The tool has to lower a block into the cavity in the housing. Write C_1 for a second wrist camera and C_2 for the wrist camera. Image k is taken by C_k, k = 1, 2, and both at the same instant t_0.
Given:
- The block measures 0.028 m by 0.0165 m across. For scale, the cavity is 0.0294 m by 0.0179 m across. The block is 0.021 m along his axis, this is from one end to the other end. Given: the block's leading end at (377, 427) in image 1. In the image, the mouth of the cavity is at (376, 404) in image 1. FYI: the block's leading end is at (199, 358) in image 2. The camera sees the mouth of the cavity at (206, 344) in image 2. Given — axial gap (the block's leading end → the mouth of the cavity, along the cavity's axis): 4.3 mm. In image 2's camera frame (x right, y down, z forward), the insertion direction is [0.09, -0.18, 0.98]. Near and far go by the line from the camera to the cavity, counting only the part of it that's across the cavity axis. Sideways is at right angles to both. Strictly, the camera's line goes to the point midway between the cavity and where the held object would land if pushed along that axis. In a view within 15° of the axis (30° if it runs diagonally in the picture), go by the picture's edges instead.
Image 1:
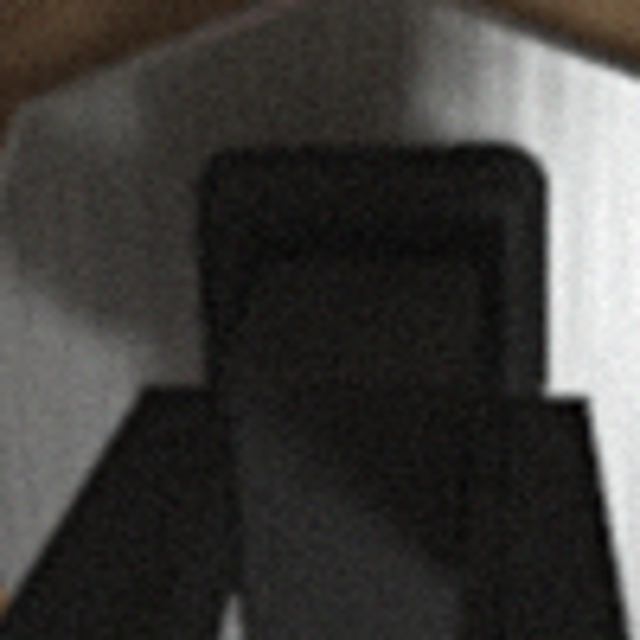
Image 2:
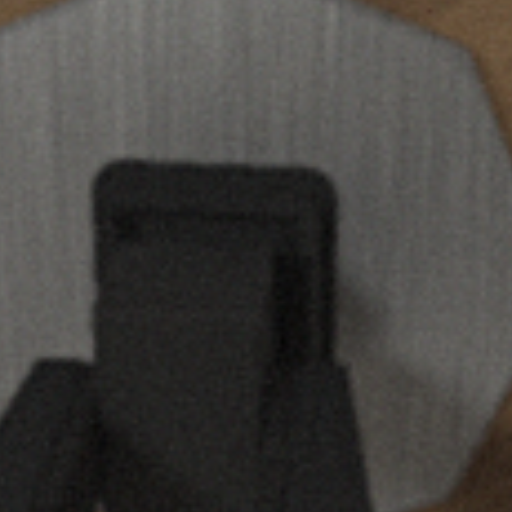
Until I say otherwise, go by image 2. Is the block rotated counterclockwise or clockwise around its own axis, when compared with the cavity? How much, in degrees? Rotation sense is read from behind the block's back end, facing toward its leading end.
0.0°

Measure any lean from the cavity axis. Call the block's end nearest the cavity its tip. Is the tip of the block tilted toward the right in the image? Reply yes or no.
no

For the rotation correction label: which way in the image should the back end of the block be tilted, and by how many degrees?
Left, 5.3°

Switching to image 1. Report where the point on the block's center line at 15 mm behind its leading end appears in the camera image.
(359, 516)

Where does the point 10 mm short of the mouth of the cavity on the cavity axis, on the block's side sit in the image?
(378, 459)

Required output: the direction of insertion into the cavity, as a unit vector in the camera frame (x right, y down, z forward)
[-0.10, -0.20, 0.97]

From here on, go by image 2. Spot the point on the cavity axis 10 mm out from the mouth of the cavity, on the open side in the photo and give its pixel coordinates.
(189, 379)

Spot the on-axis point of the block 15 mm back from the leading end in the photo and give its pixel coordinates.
(186, 418)

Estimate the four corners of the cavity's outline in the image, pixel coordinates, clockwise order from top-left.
(125, 219), (284, 226), (284, 461), (134, 450)

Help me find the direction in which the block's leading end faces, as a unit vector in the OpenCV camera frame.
[-0.01, -0.19, 0.98]

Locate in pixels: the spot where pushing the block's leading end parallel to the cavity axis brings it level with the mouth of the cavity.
(206, 344)

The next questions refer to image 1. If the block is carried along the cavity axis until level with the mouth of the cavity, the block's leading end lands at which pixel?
(376, 404)

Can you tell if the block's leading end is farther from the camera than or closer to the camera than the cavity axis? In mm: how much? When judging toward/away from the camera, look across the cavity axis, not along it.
0.0 mm

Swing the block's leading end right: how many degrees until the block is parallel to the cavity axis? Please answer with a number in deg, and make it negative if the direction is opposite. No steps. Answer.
-5.6
